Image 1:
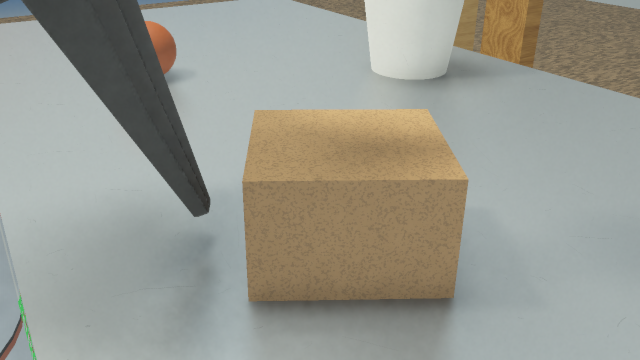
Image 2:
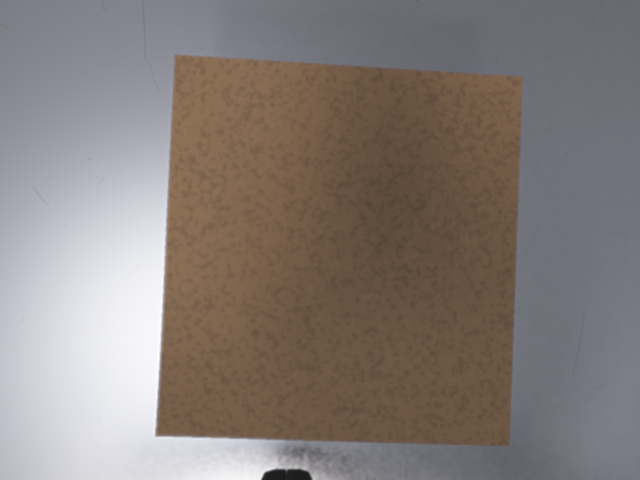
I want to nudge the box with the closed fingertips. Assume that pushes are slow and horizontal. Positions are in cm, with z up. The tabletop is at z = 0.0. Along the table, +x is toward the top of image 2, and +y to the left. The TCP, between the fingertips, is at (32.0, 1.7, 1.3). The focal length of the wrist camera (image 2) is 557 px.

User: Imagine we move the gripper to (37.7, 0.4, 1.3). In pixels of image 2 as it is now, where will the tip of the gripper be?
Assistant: (333, 254)

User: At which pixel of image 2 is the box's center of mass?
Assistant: (333, 252)

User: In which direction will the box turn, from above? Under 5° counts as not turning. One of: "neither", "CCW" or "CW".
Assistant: neither
